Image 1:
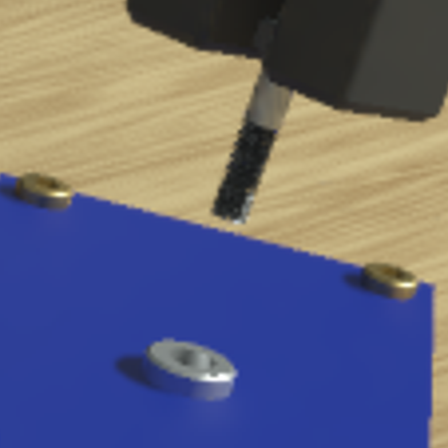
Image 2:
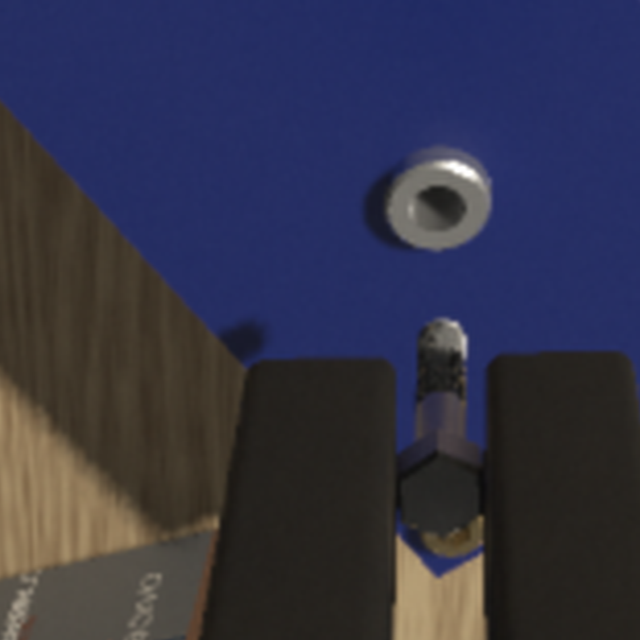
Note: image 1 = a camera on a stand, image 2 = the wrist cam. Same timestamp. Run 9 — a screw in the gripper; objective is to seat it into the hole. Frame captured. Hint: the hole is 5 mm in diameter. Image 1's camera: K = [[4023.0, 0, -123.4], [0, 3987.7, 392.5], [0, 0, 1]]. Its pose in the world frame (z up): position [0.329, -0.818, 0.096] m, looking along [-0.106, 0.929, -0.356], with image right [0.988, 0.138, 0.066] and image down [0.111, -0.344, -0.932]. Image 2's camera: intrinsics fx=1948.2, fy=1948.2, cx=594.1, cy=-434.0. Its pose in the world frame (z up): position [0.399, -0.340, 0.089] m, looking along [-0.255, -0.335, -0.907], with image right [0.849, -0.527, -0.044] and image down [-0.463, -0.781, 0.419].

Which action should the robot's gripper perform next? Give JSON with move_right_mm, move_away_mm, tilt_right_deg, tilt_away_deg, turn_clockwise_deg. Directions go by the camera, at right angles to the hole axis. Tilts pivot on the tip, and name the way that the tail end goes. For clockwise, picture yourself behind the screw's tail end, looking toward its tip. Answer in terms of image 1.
{"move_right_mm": 0.3, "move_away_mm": 0.6, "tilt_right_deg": -5, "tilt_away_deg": -9, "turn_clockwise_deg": 0}
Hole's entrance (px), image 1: (191, 358)
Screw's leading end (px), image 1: (227, 217)
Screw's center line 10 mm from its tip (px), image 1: (261, 124)
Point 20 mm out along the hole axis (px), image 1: (241, 177)
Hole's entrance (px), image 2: (437, 209)
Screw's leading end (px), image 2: (441, 340)
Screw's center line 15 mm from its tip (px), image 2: (440, 454)
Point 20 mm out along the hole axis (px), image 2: (441, 373)
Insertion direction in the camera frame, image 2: [-0.09, -0.34, 0.94]
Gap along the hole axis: 16 mm
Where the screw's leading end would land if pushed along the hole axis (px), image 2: (438, 214)
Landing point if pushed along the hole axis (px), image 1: (188, 359)
